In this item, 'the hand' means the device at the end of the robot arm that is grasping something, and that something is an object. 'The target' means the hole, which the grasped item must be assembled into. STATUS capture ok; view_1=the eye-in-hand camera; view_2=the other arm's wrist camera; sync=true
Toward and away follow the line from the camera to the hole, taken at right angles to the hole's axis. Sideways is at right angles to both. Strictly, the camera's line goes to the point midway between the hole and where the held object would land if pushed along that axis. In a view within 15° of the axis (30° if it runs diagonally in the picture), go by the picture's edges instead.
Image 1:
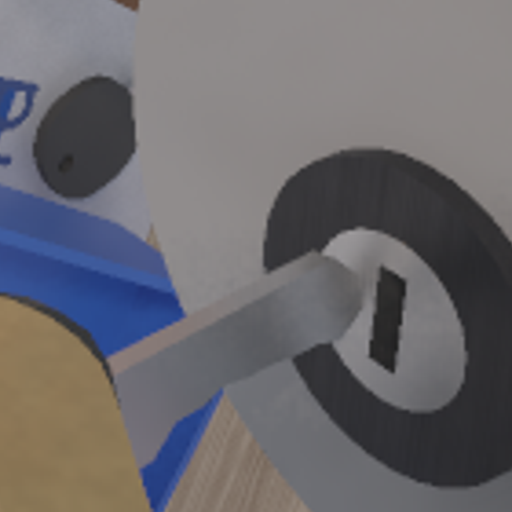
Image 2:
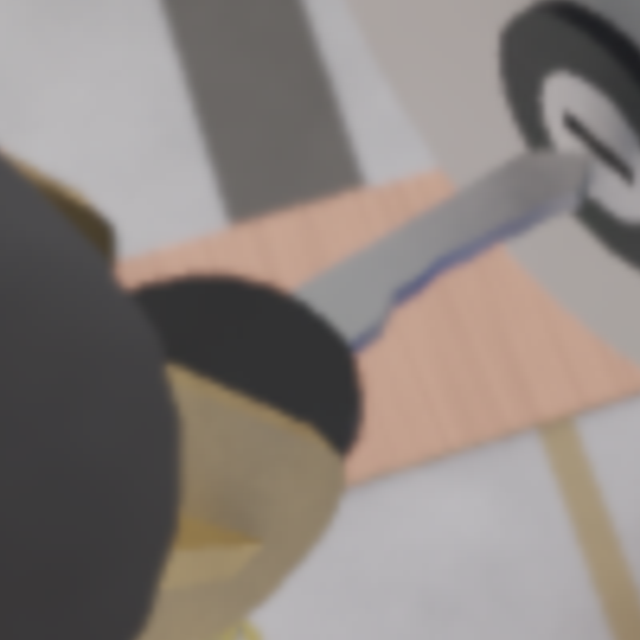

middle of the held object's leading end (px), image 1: (352, 288)
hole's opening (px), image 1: (387, 319)
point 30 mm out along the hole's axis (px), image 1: (71, 465)
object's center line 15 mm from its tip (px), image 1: (218, 362)
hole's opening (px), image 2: (599, 148)
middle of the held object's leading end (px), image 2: (583, 166)
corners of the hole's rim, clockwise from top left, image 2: (564, 107), (634, 169), (634, 189), (564, 127)
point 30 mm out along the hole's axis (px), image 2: (292, 356)
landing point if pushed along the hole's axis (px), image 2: (589, 162)
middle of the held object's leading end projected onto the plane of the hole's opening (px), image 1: (358, 285)

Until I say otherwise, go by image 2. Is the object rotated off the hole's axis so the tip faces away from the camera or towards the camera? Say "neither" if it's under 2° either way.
away

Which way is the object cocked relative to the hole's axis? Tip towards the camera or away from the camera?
away

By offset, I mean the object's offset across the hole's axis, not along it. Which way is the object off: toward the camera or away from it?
Away from the camera, 3.1 mm.

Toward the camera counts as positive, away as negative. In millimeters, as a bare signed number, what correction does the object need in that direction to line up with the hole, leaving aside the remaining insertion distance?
3.1

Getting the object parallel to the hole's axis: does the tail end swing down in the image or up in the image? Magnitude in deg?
2.7° down

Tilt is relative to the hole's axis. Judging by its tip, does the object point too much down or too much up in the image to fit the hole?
down

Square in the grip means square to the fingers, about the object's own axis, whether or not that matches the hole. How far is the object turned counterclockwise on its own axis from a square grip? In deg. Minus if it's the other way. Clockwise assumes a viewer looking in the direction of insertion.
13.1

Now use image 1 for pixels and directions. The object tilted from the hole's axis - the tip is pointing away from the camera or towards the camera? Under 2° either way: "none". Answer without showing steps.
away

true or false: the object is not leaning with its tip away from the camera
false
